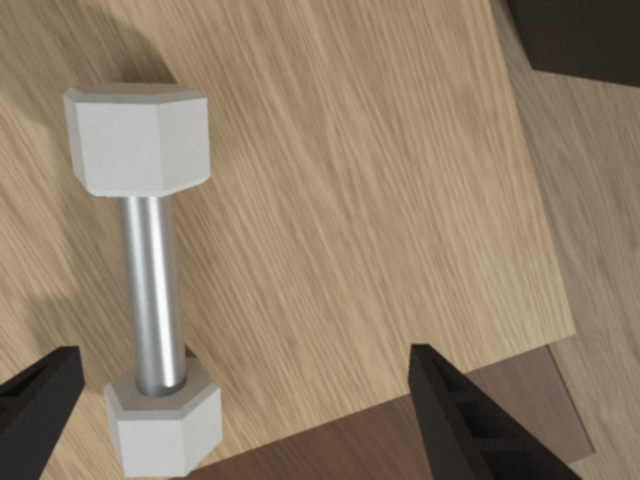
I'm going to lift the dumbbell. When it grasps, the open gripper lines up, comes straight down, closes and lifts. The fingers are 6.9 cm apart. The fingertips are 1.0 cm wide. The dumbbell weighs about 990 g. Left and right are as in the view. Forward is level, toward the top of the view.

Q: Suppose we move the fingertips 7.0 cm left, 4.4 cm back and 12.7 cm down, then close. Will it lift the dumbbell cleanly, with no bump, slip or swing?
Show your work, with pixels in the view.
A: Open fingertips: (43, 290) and (197, 290)
Their height above the table: 2.3 cm
Way in: clear.
The fingers overlap it by 1.3 cm from their tips.
Width at the pads: 2.4 cm
Once gripped, the pads press on it head-on.
Weight: about 990 g
Center of mass: (153, 289), 0.1 cm horizontally from the middle of where it's gripped
The pads can hold that.
Answer: Yes.

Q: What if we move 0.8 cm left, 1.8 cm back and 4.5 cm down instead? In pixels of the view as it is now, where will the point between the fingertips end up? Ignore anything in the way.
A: (237, 330)
